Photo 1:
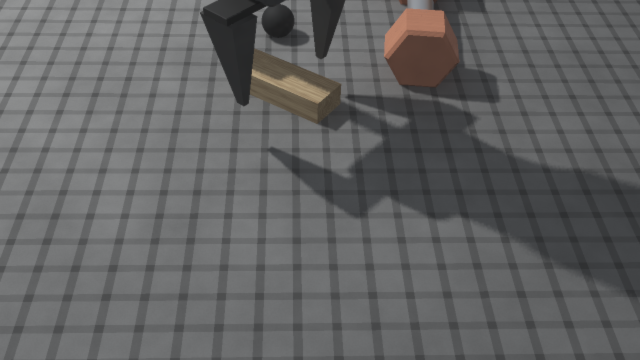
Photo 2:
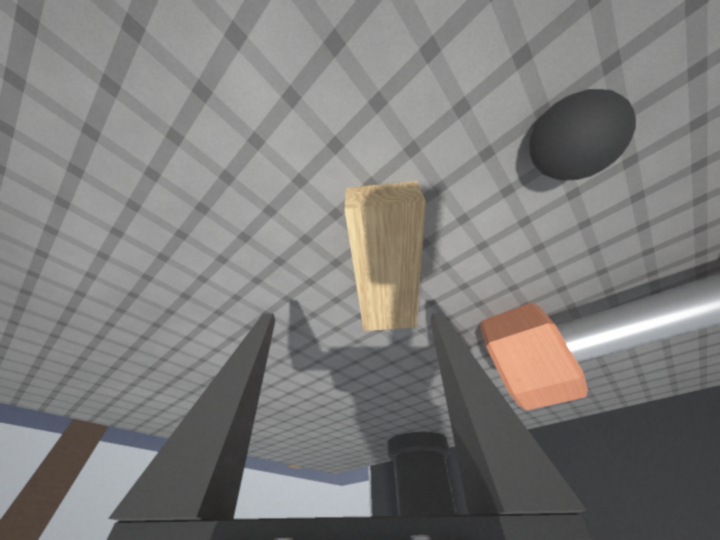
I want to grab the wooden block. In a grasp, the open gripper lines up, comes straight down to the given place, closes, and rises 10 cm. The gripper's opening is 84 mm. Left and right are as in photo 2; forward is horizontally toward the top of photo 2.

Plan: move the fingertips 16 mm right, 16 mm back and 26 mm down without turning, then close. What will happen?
It's held firmly, and lifts cleanly.
